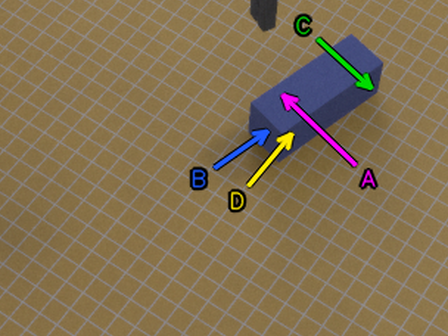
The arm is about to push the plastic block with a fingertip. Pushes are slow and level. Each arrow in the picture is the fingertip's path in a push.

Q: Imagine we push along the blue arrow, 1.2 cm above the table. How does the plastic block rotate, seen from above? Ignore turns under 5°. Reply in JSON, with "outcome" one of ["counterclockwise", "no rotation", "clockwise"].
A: {"outcome": "no rotation"}

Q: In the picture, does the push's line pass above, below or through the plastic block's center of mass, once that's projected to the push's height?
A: Through it

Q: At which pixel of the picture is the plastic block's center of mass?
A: (315, 97)
